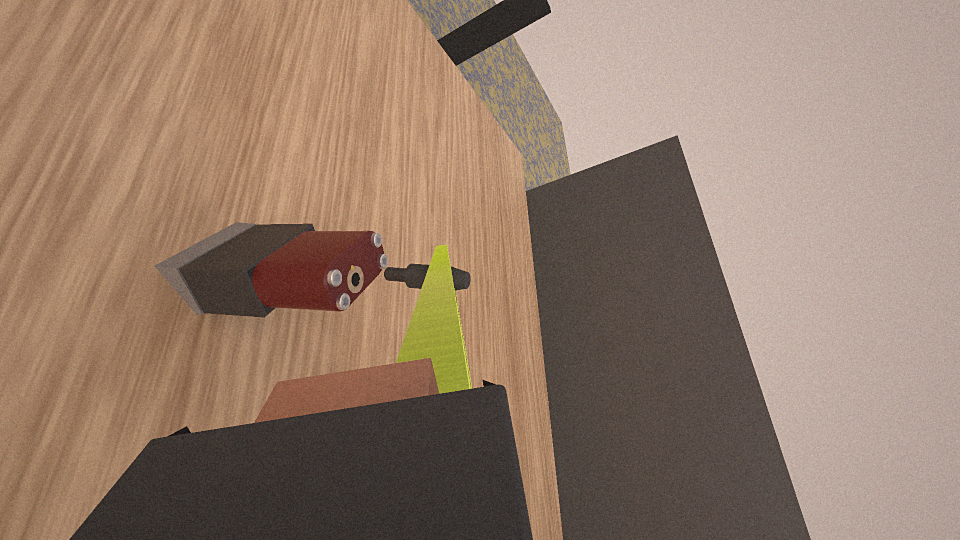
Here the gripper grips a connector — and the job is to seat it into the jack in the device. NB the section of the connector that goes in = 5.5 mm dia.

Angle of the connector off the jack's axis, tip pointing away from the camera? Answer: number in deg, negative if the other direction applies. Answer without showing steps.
3
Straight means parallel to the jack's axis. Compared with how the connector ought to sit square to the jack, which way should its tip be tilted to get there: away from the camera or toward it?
Toward it
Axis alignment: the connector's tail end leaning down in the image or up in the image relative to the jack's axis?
Down
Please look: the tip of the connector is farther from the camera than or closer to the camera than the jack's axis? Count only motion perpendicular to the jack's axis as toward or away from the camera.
Closer
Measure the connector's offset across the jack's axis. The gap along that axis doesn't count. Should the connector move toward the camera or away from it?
away
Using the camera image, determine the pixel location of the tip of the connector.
[386, 273]
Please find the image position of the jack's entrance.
[355, 279]
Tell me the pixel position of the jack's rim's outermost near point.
[351, 279]
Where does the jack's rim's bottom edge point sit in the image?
[355, 286]
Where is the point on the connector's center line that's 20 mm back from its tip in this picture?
[431, 277]
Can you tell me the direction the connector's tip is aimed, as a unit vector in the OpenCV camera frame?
[-0.94, -0.07, 0.34]
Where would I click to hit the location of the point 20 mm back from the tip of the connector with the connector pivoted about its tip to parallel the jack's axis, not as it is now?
[432, 274]
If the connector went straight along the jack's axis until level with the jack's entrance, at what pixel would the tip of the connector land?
[347, 272]
